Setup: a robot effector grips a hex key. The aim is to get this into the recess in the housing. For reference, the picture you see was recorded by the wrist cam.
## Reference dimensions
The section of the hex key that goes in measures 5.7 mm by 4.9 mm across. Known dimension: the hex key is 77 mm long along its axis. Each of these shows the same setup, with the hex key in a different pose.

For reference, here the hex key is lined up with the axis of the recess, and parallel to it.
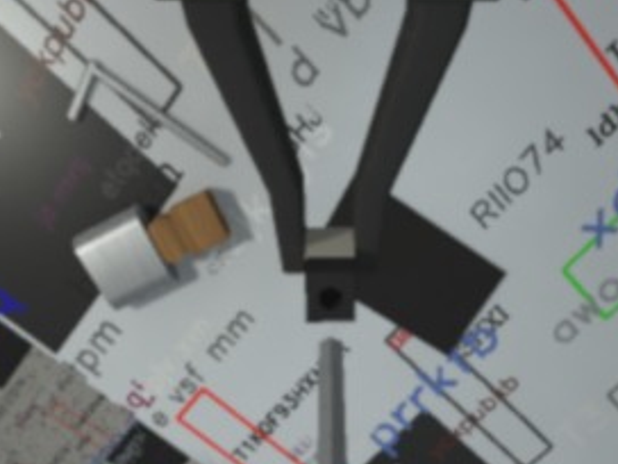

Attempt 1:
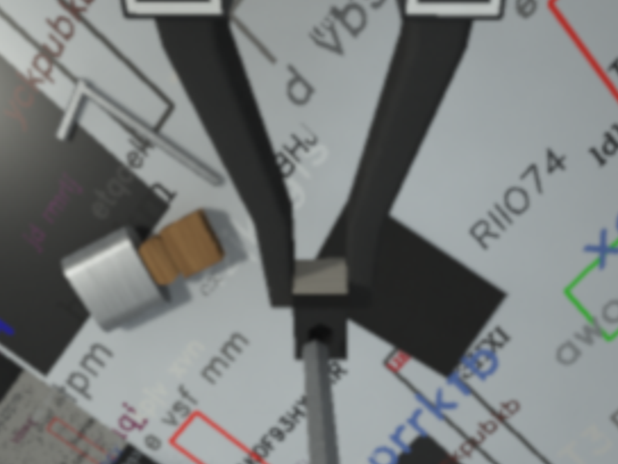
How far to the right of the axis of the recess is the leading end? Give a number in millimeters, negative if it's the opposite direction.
-1
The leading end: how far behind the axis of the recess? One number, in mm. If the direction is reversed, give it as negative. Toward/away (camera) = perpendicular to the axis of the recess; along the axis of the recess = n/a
0
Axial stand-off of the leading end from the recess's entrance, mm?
6 mm

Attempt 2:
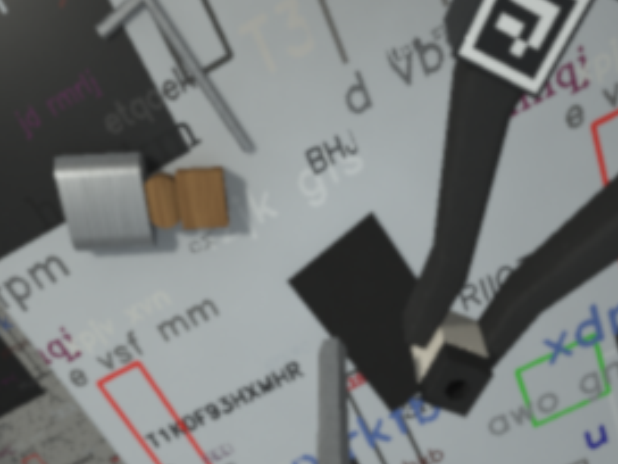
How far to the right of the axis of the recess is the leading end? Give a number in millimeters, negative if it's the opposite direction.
-25
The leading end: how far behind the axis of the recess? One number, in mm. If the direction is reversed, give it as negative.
-17
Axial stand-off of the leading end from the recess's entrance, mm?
3 mm

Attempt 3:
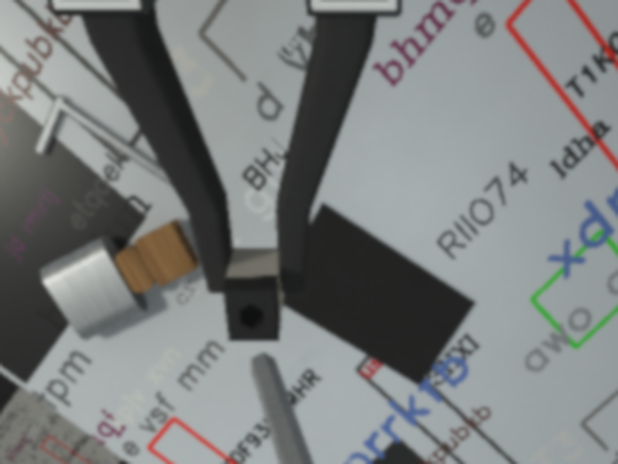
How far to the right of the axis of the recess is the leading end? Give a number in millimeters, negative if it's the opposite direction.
4
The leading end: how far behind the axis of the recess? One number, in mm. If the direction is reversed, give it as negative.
1
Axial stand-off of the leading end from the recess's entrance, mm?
17 mm

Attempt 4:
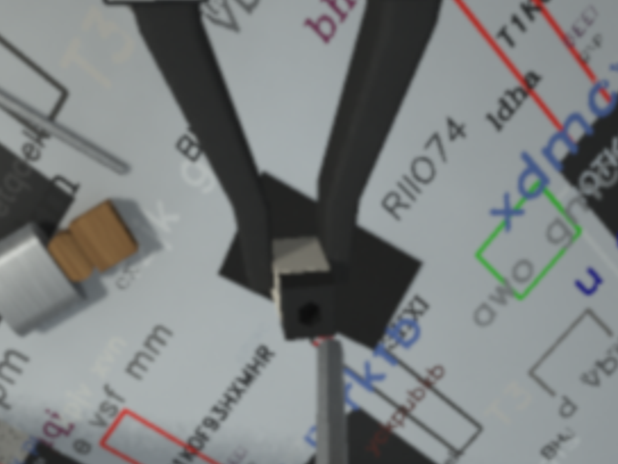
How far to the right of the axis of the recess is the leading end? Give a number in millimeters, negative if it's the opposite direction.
2
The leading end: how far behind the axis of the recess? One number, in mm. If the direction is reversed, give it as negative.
2
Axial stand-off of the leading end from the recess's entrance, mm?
12 mm
